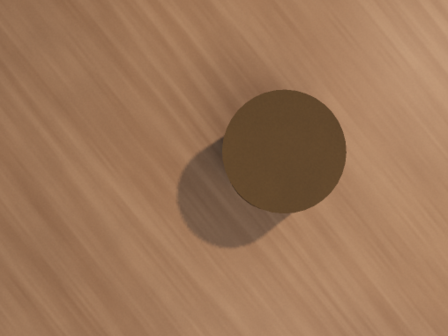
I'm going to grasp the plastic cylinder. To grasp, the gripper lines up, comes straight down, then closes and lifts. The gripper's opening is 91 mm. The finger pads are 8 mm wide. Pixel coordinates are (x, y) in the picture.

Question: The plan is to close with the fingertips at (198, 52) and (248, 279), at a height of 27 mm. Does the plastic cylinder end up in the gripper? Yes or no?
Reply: No
